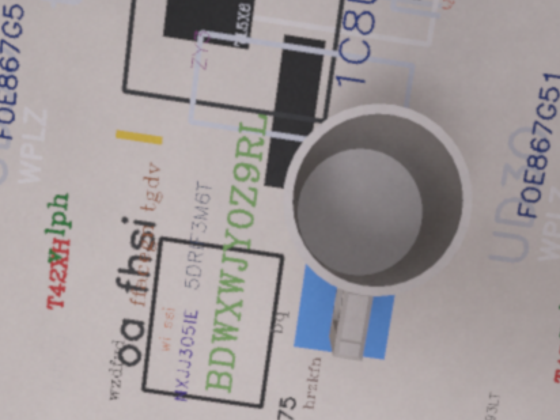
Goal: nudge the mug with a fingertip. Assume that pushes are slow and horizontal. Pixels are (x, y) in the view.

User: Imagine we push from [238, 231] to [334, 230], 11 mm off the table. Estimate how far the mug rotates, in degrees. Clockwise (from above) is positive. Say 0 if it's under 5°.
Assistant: 0
